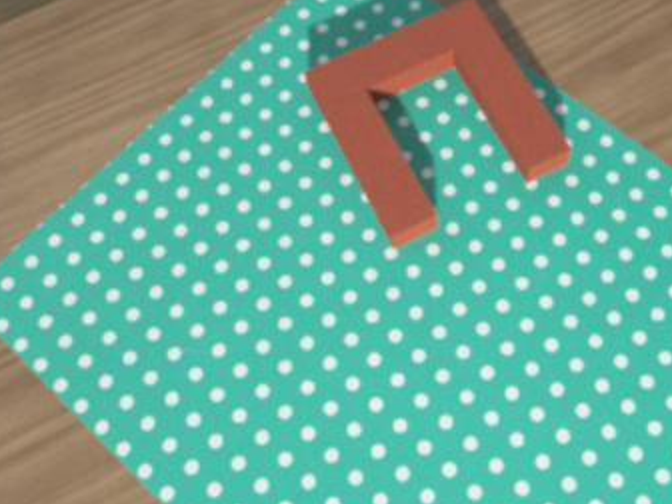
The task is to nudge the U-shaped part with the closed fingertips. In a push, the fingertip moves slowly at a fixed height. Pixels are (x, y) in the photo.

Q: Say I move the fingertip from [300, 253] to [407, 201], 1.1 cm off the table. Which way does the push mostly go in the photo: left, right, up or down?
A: right

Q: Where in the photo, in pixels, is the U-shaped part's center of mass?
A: [428, 106]

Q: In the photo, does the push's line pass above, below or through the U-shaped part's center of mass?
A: Below it

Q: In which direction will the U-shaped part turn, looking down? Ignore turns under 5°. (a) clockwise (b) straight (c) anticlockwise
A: c
